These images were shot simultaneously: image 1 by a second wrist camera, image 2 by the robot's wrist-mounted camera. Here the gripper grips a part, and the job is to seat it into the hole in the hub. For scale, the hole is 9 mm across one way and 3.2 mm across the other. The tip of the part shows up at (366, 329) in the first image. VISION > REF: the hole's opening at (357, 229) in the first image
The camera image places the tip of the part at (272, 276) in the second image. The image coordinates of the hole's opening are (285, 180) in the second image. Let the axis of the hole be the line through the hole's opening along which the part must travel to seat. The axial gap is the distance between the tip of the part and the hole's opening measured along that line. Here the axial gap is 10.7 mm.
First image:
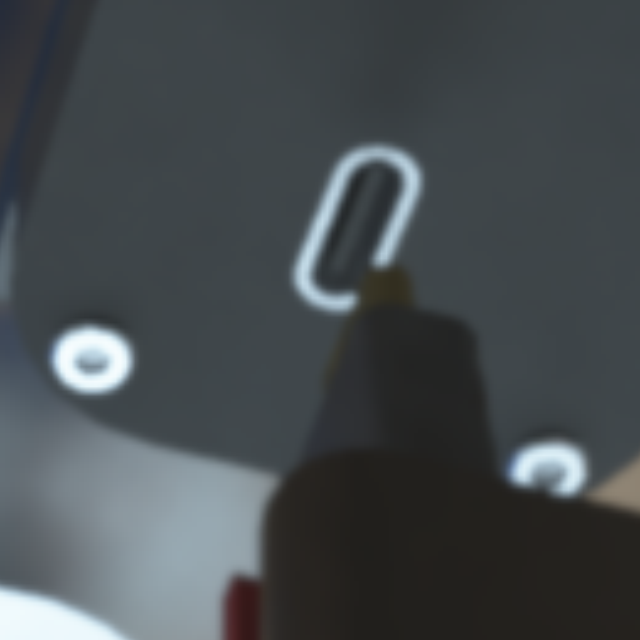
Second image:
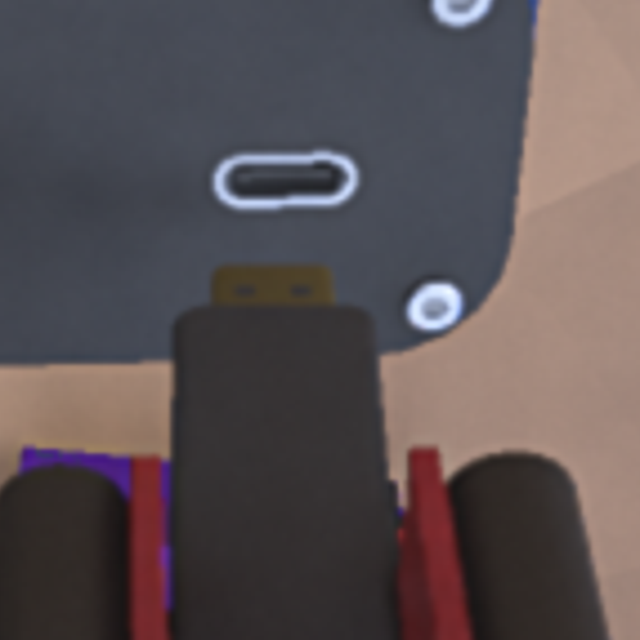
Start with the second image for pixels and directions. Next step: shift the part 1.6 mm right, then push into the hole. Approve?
No. Tilt the part's back end 2 degrees right, pivoting on its tip. Then make that move, and slide it straight in.

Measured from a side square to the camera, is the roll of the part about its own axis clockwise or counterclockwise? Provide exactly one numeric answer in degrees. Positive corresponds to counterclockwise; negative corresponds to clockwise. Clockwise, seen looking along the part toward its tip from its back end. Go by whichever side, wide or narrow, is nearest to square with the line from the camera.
-2
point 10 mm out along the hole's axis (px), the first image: (365, 347)
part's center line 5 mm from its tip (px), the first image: (374, 390)
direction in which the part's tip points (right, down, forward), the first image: [-0.05, -0.68, 0.73]
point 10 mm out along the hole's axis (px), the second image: (294, 263)
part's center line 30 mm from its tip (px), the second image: (281, 575)
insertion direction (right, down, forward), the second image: [-0.02, -0.70, 0.71]
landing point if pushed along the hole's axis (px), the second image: (263, 186)
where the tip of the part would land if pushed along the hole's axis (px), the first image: (357, 202)

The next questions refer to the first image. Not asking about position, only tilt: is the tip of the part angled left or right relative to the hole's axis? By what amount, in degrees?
left, 2 degrees

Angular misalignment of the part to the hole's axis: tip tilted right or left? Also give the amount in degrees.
left, 2 degrees
